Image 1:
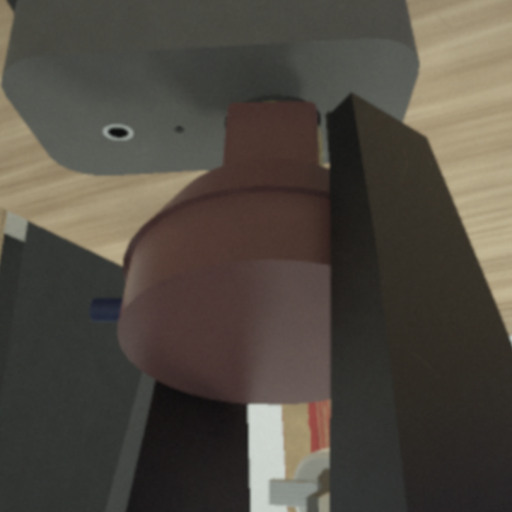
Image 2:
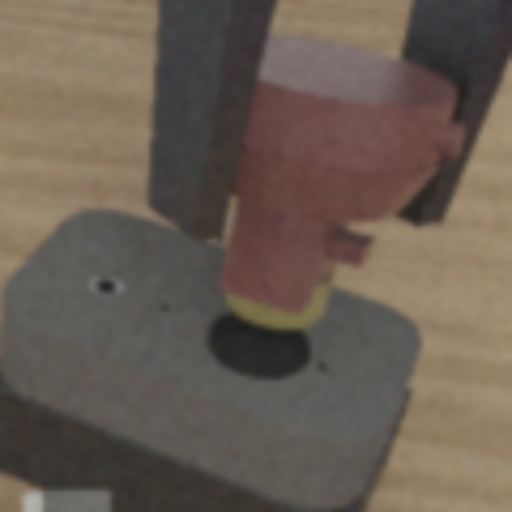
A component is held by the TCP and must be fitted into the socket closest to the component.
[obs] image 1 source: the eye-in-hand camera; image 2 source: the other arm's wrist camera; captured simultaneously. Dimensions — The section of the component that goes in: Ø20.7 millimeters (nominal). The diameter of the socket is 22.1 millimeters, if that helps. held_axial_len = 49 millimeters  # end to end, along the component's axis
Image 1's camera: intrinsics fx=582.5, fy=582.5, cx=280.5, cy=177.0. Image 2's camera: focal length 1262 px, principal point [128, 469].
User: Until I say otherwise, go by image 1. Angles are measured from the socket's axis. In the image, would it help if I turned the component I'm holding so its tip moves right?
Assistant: No
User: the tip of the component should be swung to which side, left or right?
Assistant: left
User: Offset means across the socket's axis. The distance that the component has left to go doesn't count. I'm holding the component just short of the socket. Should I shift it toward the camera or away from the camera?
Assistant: I should shift it away from the camera.
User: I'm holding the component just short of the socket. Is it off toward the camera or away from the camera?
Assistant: It's off toward the camera.
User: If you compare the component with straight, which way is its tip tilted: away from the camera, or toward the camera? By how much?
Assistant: Away from the camera, 15.1 degrees
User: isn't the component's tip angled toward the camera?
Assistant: no
